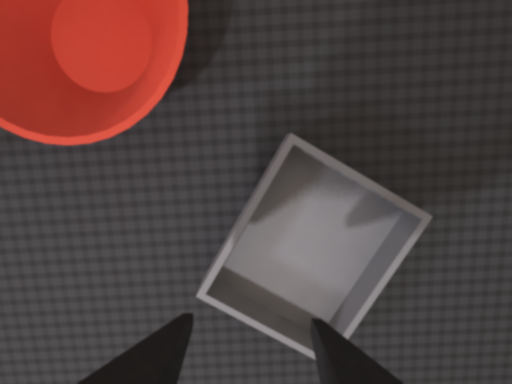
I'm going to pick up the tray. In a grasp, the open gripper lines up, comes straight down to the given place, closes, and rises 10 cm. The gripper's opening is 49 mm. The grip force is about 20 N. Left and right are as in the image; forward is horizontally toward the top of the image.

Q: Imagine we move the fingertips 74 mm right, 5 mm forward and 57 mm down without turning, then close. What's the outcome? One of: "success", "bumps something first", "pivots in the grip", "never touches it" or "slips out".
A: success

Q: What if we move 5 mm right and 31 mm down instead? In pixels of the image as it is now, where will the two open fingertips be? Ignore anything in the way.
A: (215, 283) and (309, 287)

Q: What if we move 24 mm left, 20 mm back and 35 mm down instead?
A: (164, 315) and (253, 318)

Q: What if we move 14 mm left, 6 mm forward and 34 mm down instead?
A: (179, 270) and (272, 274)

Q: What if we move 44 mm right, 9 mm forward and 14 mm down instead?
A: (295, 283) and (402, 287)

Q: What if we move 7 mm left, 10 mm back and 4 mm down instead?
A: (179, 334) and (291, 339)

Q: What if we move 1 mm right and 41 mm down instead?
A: (211, 276) and (300, 280)

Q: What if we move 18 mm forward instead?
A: (191, 280) and (311, 284)

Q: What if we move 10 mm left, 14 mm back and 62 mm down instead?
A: (200, 282) and (278, 285)
